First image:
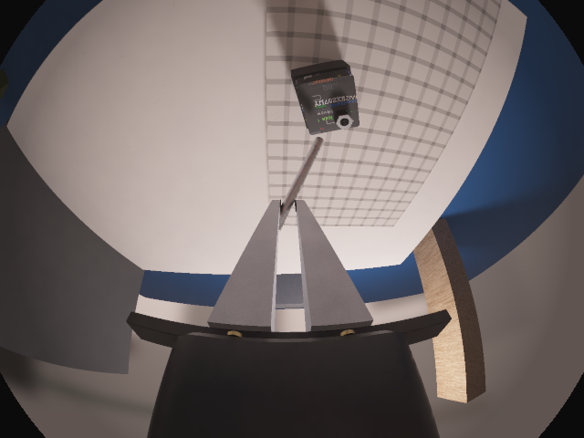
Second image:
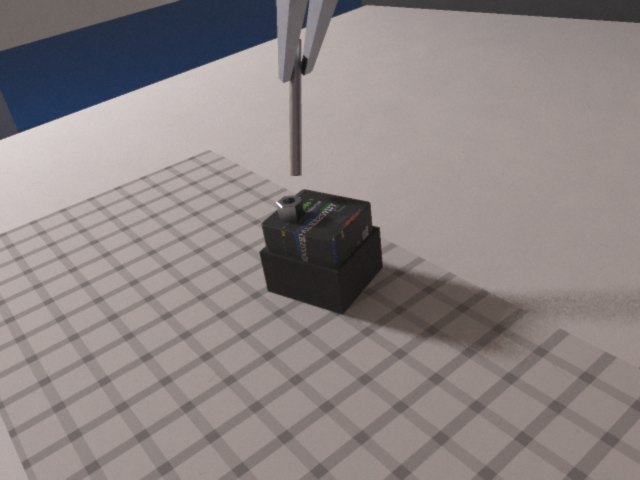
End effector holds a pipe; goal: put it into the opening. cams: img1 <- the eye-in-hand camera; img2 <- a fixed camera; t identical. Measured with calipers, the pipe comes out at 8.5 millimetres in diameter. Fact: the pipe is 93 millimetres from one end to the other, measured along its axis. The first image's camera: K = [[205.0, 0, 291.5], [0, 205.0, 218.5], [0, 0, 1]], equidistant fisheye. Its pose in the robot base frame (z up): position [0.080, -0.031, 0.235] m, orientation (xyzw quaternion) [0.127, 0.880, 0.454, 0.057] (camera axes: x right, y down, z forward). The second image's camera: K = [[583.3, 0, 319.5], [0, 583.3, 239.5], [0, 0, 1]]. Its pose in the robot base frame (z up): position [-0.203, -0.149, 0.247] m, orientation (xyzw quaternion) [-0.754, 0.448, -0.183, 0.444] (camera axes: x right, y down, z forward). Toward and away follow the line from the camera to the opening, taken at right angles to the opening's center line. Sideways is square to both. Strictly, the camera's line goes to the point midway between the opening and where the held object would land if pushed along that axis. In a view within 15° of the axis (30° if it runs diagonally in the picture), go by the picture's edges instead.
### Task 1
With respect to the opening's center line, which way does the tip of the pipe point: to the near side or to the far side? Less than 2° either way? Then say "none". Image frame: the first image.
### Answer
Near side
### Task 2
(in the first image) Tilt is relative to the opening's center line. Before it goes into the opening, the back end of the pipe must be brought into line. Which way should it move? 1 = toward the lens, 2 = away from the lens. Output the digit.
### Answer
1
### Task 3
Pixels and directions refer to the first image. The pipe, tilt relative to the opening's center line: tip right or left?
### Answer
Right
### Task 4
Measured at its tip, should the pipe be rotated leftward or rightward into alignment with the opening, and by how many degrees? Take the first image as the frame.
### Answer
Leftward, 32°
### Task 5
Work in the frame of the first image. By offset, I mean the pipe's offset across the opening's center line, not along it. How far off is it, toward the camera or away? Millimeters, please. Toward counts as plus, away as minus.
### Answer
-8.7 mm
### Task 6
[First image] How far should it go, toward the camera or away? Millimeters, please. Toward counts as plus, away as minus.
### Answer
+8.7 mm
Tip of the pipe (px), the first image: [319, 139]
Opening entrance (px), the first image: [344, 122]
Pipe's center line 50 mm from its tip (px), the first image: [298, 183]
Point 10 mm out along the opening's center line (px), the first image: [347, 127]
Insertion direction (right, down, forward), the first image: [-0.01, -0.81, 0.58]
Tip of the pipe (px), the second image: [295, 175]
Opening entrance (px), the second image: [289, 200]
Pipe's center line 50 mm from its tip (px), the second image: [295, 102]
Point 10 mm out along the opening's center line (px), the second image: [286, 187]
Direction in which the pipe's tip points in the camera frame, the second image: [0.00, 1.00, 0.00]
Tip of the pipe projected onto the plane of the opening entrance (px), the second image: [296, 180]
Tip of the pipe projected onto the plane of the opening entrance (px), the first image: [319, 137]
